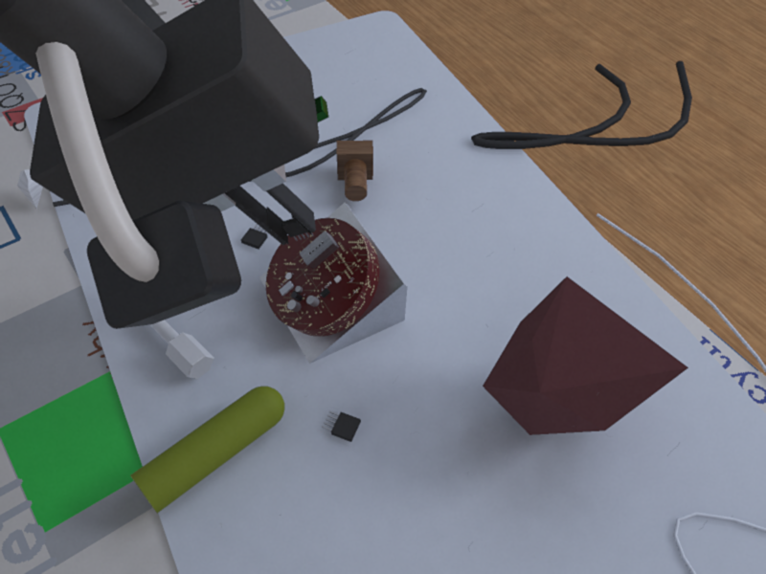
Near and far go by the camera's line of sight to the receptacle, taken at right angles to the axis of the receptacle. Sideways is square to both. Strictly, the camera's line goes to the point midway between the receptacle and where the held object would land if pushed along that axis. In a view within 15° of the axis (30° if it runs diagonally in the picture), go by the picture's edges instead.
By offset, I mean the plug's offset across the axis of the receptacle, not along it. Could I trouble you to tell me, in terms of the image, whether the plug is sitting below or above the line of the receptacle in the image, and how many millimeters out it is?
Above, 1.1 mm
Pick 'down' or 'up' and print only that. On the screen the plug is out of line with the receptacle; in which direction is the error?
up
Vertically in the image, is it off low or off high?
High
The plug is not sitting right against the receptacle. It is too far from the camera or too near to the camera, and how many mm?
Too far from the camera, by 4.9 mm.
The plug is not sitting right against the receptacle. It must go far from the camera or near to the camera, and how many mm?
Near to the camera, by 4.9 mm.
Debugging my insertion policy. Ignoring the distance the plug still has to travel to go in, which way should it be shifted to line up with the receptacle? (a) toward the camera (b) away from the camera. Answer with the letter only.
a
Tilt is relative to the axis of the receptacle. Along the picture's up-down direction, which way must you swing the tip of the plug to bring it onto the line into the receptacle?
Upward
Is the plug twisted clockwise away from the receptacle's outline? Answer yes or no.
Yes
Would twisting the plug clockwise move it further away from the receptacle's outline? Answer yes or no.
Yes
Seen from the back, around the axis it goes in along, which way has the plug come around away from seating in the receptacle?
Clockwise
